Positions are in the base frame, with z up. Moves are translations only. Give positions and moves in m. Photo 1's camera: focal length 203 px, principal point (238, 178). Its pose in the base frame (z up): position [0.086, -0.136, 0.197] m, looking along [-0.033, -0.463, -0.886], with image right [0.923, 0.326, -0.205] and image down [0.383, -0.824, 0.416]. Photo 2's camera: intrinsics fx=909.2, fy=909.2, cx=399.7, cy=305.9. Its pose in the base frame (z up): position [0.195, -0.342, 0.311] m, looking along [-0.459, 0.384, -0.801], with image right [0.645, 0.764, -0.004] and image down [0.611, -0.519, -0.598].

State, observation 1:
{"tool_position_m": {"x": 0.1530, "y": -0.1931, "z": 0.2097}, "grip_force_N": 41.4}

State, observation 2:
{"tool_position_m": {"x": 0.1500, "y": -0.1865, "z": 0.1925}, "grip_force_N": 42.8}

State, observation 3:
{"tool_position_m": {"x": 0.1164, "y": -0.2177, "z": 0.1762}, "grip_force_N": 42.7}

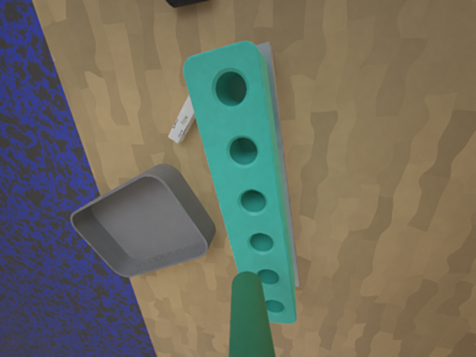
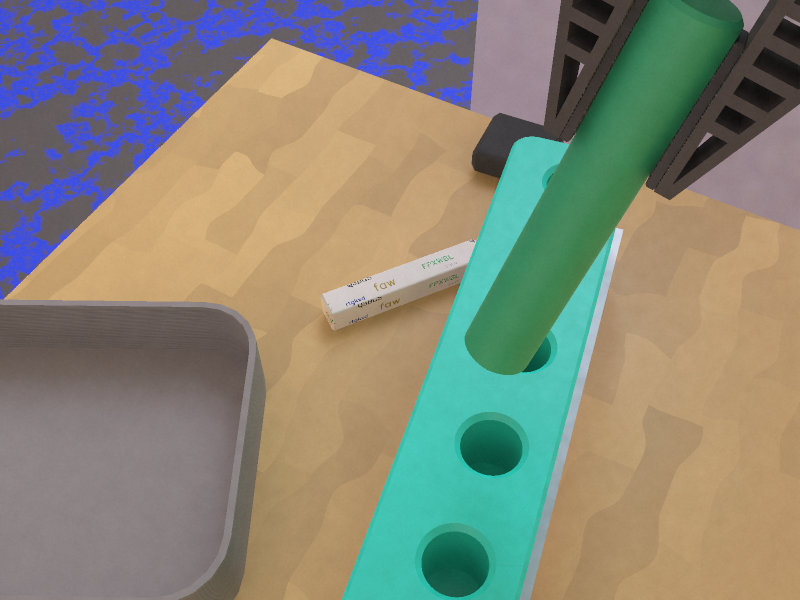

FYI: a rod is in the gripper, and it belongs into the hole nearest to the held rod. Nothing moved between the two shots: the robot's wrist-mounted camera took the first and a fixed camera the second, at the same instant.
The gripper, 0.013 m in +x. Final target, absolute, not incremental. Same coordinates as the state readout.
{"x": 0.1294, "y": -0.2177, "z": 0.1762}
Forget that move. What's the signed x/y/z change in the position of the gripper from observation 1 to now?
{"x": -0.0366, "y": -0.0246, "z": -0.0335}
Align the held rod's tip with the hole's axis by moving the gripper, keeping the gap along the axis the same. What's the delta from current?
{"x": 0.0058, "y": -0.0025, "z": 0.0000}
